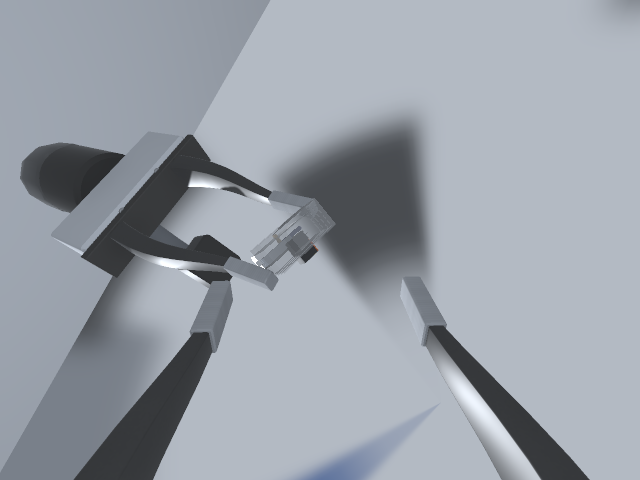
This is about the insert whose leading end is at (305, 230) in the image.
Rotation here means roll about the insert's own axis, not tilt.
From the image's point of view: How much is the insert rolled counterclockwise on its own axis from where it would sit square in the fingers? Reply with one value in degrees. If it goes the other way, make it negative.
-17
